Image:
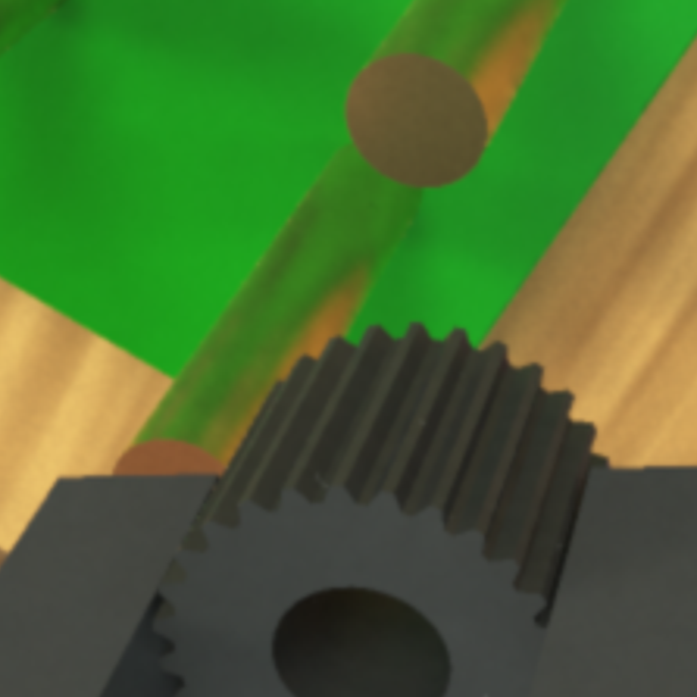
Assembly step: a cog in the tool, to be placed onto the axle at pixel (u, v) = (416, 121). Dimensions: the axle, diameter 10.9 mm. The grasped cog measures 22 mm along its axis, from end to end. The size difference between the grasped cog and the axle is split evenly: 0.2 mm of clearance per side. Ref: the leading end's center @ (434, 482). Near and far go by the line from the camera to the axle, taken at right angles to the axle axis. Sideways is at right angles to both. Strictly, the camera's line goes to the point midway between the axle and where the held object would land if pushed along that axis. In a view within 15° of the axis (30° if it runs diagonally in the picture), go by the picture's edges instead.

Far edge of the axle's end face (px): (388, 178)
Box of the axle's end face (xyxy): [345, 53, 487, 187]
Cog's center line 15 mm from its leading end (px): (387, 597)
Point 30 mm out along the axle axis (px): (312, 283)
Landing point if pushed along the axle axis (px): (499, 334)
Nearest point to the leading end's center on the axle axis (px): (335, 249)

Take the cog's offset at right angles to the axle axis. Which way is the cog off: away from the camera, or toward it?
away

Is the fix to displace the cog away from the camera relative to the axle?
No

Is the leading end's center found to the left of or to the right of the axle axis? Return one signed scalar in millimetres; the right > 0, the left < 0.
13.2

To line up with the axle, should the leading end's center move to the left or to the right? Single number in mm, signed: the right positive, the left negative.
-13.2

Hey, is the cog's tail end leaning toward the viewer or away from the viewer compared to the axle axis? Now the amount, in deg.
0 deg
